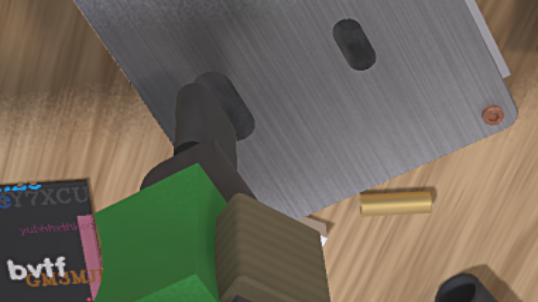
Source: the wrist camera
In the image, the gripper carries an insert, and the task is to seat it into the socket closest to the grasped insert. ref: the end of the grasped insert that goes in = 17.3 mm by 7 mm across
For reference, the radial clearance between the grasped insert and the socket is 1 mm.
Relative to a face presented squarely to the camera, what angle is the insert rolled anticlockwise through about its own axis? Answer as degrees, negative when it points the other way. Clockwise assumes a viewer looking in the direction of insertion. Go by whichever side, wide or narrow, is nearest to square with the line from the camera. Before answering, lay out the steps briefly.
Across its tip, its midline runs from [193, 120] to [220, 107]
Square to the camera, that would run from [190, 113] to [222, 114]
So it's rolled about 31° anticlockwise
Final answer: 31
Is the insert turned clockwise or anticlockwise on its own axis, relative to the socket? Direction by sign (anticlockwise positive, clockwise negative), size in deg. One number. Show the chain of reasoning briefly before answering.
Across its tip, its midline runs from [193, 120] to [220, 107]
Matched to the socket, that would run from [192, 120] to [220, 107]
So it's rolled about 1° anticlockwise
Final answer: 1
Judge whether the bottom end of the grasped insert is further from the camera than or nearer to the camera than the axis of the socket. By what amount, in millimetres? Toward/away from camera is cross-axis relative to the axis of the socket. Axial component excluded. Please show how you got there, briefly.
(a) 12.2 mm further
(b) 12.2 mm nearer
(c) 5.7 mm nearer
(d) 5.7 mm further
Tip at [206, 113], socket at [223, 106]
Gap along the axis ≈ 11.9 mm
Pushed straight in, it lands at [207, 84]
Its miss has a component of 22.0 px nearer to the camera
Scale that way ≈ 3.89 px/mm
Offset = 22.0 / 3.89 = 5.7 mm
Final answer: c
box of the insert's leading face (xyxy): [179, 83, 234, 143]
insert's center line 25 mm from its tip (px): [206, 186]
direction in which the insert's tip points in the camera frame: [0.00, -0.45, 0.89]
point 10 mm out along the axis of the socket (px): [224, 131]
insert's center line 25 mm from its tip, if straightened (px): [205, 186]
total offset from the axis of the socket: 6.7 mm
